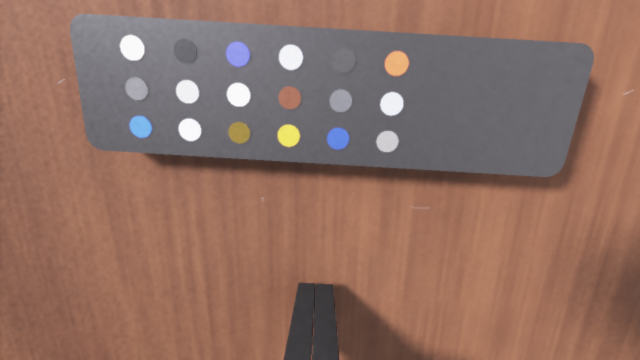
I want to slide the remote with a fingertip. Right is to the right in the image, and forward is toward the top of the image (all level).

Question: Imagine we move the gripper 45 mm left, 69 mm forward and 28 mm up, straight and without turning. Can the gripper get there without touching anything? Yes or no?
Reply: Yes

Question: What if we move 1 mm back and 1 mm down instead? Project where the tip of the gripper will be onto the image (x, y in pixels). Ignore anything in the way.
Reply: (314, 304)

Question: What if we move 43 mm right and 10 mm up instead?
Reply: (424, 321)

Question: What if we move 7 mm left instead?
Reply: (299, 303)
